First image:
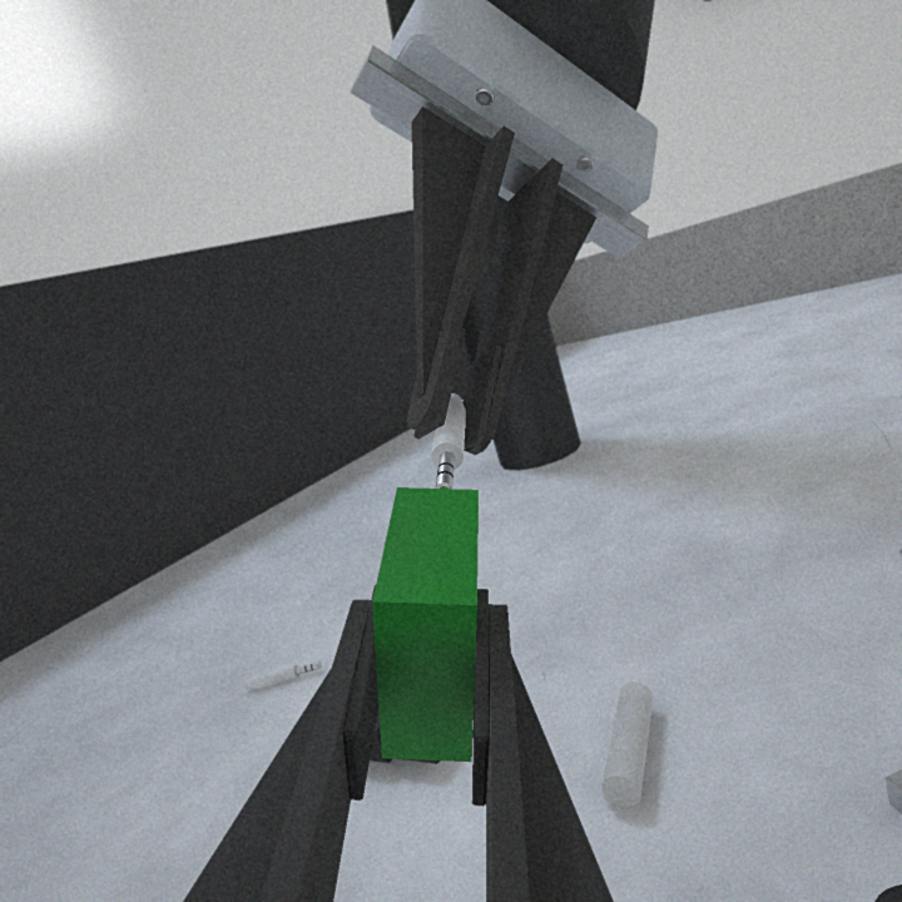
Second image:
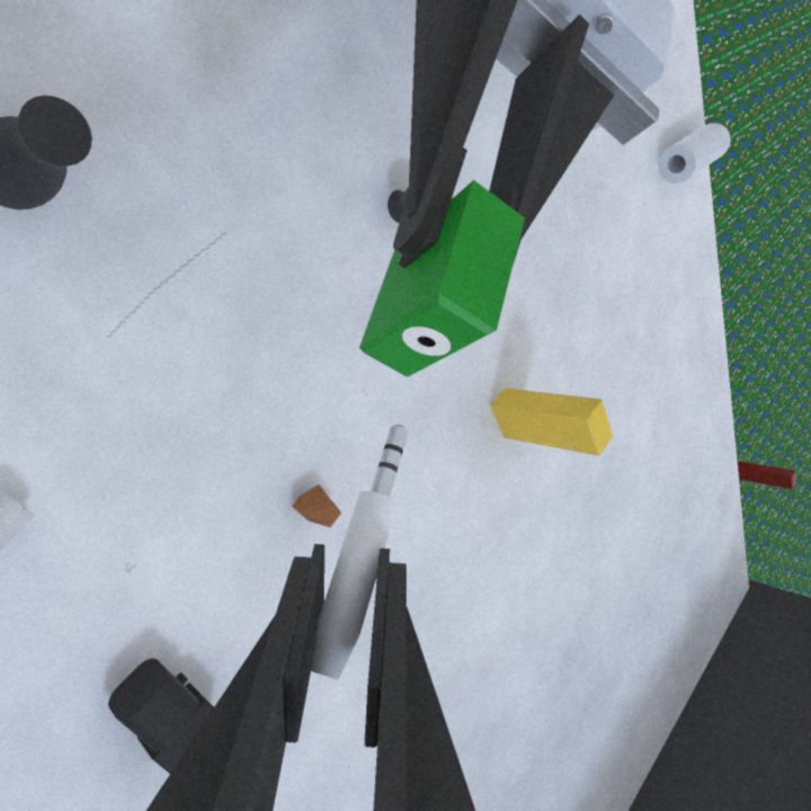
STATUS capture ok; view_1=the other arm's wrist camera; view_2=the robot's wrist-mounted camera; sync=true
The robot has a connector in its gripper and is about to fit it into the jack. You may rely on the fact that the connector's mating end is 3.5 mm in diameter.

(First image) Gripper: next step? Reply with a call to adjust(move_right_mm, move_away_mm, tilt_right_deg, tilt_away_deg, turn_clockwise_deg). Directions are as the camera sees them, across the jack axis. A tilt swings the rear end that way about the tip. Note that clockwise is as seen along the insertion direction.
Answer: adjust(0.0, 0.0, 0, 0, 0)
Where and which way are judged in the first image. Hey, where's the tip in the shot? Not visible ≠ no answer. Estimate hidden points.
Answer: [443, 491]
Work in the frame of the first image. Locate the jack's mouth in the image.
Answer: [438, 549]
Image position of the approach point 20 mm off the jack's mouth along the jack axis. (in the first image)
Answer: [444, 488]
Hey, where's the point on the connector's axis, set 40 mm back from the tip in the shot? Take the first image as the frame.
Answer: [452, 406]
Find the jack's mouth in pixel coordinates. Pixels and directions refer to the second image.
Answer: [426, 341]
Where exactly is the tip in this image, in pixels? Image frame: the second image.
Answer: [400, 427]
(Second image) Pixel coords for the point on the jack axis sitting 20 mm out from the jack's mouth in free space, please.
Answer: [398, 432]
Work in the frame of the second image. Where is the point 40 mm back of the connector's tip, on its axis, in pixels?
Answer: [330, 655]
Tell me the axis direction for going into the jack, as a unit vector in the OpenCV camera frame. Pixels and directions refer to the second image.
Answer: [0.27, -0.87, 0.42]
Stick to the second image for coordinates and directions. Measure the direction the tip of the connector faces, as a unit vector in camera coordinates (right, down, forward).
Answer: [0.27, -0.87, 0.42]
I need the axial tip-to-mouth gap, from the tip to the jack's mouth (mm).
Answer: 19 mm
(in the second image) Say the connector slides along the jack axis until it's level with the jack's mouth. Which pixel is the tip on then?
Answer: [426, 341]
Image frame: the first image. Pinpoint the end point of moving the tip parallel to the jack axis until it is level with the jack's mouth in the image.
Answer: [438, 549]
